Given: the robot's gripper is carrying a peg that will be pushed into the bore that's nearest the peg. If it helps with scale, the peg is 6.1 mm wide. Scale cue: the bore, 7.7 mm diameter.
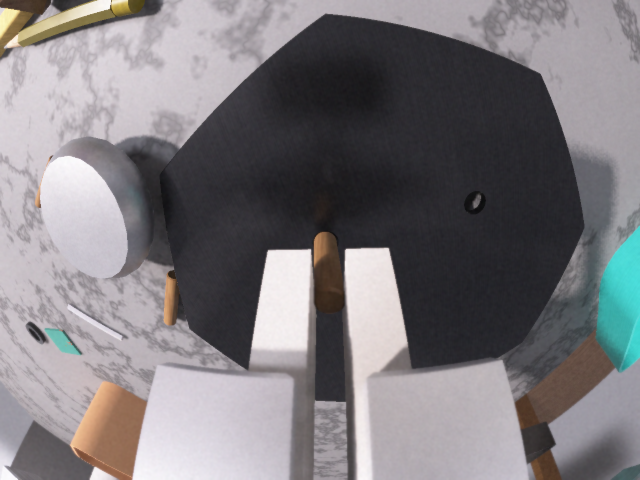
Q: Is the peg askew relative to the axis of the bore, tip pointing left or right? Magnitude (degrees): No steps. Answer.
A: Left, 2 degrees
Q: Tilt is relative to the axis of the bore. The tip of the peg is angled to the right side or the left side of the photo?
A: It is angled to the left side.
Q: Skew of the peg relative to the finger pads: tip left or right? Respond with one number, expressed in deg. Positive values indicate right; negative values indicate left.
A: -2
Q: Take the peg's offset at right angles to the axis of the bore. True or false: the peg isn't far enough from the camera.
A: True
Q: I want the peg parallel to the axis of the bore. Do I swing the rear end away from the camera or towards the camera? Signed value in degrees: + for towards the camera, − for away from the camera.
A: -6
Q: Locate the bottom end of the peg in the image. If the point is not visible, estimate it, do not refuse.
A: [325, 241]
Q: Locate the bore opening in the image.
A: [325, 242]
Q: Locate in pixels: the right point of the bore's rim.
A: [338, 242]
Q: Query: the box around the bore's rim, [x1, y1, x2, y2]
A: [312, 230, 338, 253]
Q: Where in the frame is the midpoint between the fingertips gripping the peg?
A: [328, 282]
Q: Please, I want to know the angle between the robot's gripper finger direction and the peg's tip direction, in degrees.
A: 21 degrees
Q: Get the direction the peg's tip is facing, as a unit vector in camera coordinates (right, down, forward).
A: [-0.01, -0.39, 0.92]
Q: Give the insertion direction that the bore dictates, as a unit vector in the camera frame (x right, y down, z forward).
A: [0.02, -0.48, 0.88]
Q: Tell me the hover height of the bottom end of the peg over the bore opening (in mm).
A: 5 mm
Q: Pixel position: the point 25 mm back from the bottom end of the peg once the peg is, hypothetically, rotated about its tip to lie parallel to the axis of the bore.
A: [324, 301]
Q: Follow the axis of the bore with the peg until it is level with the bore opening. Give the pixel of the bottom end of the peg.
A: [325, 233]
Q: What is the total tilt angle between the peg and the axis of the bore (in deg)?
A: 6 degrees
